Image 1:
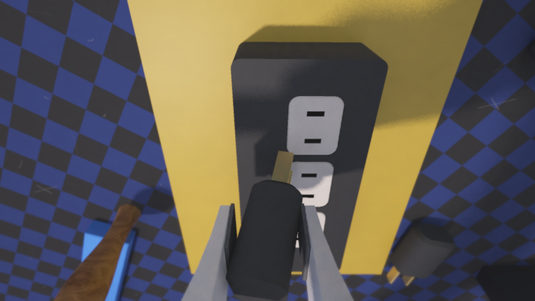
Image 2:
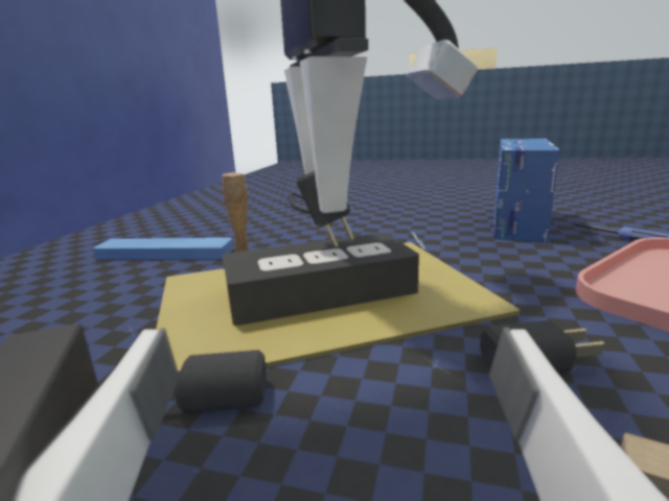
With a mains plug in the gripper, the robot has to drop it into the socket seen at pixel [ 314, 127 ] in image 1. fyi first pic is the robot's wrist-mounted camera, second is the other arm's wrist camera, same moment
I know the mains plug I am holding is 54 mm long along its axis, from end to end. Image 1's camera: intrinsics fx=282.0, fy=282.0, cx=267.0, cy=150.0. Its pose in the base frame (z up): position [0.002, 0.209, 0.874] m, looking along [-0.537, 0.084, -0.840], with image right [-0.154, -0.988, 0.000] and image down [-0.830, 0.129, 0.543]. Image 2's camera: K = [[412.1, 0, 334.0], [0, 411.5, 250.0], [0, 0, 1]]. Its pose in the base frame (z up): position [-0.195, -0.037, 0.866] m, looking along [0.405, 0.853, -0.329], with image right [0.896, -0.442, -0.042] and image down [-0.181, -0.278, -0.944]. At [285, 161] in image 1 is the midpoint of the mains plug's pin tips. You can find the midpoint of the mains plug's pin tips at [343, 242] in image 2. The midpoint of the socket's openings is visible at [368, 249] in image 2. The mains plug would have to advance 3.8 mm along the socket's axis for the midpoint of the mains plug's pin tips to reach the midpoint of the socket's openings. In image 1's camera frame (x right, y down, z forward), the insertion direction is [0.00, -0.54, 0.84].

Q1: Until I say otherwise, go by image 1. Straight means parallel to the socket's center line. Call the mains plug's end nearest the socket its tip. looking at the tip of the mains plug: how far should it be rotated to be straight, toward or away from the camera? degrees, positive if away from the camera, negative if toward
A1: +16°
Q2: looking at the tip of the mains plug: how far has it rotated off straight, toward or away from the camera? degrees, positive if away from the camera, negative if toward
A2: -16°
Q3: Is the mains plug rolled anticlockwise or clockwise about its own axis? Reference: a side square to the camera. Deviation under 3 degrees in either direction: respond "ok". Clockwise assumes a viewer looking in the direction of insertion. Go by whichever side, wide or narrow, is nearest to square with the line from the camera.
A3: Anticlockwise
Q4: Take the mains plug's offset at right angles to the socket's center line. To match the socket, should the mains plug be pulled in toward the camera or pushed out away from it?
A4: Pulled in
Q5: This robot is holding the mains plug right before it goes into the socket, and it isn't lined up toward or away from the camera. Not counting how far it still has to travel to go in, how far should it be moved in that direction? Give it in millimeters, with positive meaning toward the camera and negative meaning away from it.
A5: +12 mm
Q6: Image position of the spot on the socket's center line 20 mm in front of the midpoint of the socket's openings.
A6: [322, 154]
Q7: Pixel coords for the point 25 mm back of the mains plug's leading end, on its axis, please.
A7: [274, 213]
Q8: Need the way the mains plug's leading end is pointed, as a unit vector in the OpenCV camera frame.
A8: [0.21, -0.77, 0.61]
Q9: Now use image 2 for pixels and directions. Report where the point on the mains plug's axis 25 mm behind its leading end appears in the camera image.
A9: [329, 210]
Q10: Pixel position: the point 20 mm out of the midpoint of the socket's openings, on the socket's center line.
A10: [368, 221]
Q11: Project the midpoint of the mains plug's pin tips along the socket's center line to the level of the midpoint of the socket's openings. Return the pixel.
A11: [344, 247]
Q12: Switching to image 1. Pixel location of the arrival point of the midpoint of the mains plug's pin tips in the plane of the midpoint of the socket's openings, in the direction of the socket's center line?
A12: [285, 156]
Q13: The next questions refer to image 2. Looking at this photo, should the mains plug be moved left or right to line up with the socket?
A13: It should be moved right.
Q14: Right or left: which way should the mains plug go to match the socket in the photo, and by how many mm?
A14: Right, 17 mm
